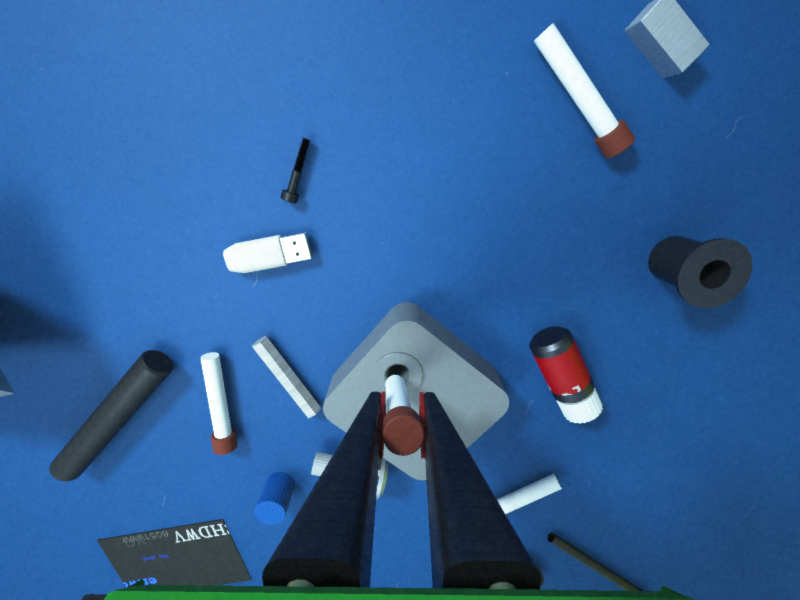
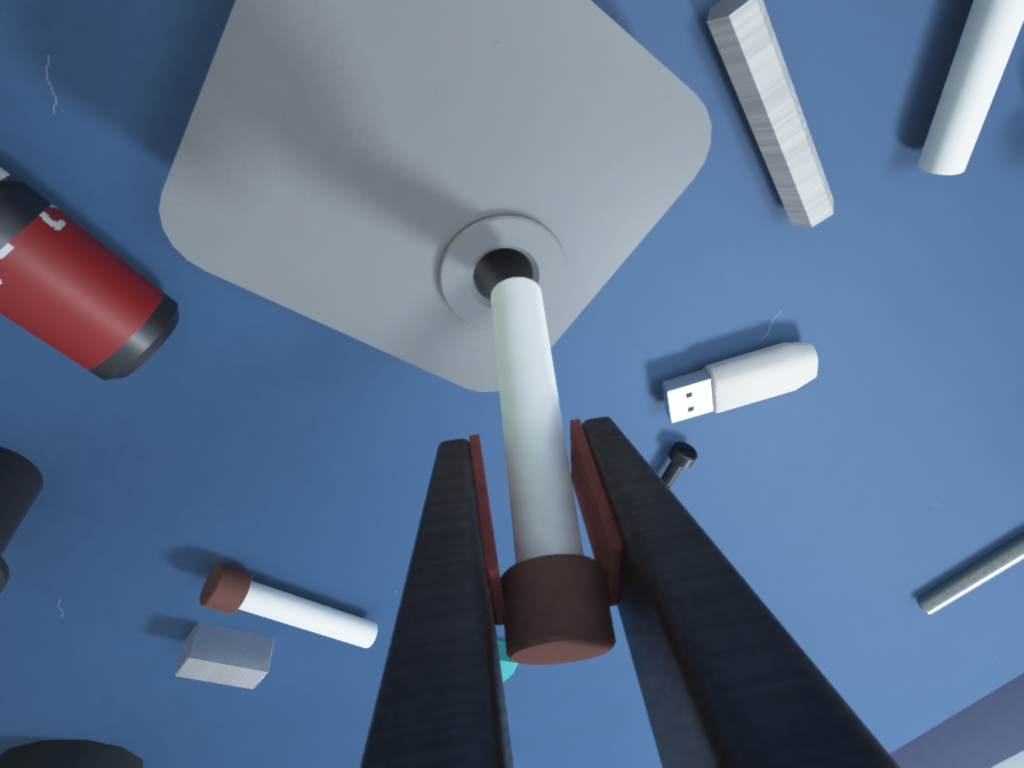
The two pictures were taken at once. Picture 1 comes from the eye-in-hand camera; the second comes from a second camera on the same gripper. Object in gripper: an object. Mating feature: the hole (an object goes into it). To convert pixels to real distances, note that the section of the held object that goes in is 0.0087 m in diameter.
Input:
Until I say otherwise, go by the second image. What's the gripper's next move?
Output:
Swing the object's back end 6° right and 15° closer to the camera, pivoting on its tip. Shift the object 1 mm left. Then slide it straight in.
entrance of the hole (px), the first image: (398, 375)
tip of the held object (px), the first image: (395, 384)
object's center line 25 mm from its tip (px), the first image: (398, 402)
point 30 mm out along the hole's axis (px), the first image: (397, 414)
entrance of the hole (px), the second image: (503, 278)
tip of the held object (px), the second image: (516, 295)
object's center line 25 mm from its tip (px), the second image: (531, 419)
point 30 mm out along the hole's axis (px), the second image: (531, 380)
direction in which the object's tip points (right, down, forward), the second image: [-0.09, -0.81, 0.58]
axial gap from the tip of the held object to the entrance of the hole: 7 mm
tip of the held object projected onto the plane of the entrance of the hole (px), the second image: (510, 275)
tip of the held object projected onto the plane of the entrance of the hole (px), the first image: (395, 376)
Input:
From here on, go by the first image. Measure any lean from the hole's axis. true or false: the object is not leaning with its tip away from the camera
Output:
false
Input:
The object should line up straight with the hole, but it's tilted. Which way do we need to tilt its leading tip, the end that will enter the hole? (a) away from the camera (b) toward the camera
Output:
b
